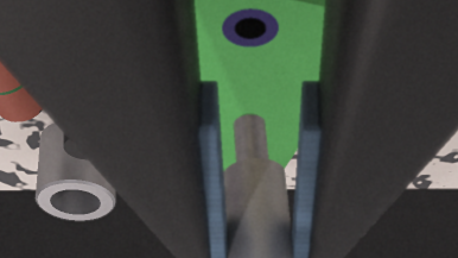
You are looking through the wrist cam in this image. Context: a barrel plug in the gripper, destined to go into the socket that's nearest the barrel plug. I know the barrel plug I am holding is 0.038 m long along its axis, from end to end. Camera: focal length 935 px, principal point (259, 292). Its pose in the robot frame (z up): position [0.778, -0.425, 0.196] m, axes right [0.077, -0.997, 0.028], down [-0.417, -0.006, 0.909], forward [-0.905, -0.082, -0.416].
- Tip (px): (248, 120)
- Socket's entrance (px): (250, 28)
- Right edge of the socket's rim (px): (266, 27)
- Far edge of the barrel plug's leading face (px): (249, 126)
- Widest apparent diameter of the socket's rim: 32 px
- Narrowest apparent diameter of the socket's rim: 22 px
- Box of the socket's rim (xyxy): [234, 17, 266, 39]
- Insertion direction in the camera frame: [-0.03, -0.91, 0.42]
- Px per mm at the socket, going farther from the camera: 3.8
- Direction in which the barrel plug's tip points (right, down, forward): [-0.08, -0.91, 0.42]
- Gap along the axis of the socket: 20 mm
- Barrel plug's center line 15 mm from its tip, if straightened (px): (251, 196)
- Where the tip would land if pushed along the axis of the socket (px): (246, 28)

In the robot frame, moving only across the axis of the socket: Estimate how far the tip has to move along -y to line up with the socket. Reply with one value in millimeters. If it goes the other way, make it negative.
1

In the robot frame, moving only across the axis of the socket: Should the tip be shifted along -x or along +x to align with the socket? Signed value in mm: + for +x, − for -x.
0

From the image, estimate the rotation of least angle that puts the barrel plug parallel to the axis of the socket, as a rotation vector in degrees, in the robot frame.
[-3, 0, 0]

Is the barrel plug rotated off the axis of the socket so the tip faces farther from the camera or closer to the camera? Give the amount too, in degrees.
0.0°

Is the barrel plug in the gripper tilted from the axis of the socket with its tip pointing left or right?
Left

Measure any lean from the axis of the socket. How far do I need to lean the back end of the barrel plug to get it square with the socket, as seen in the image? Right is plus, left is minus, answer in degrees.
-2.8°

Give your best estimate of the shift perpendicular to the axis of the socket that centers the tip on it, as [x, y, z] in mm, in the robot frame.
[0.1, -0.7, 0.0]

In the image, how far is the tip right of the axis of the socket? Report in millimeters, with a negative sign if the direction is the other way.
-1

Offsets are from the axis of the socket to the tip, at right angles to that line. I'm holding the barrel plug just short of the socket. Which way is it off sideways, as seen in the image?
Left.
